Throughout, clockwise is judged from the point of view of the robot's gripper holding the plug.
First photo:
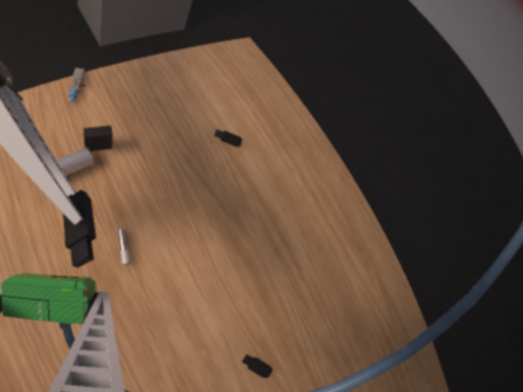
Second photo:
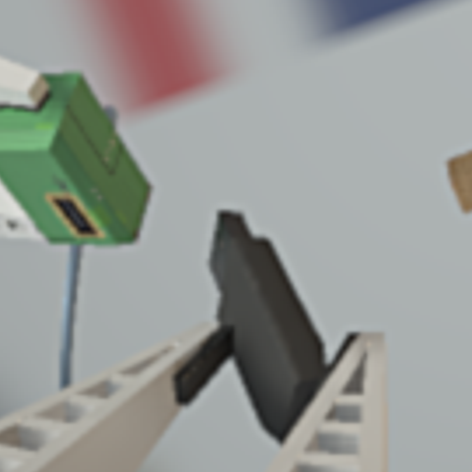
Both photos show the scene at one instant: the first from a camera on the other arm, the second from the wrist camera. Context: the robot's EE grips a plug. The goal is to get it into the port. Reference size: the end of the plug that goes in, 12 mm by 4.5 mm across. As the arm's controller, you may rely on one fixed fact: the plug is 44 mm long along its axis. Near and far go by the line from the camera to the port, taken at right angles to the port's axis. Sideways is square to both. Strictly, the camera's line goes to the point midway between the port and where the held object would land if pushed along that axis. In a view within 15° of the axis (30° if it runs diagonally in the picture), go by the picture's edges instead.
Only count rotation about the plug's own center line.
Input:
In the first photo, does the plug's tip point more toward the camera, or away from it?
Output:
toward
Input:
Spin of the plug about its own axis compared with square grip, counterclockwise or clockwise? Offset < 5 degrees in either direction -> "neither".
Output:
clockwise
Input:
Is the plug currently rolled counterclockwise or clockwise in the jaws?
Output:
clockwise
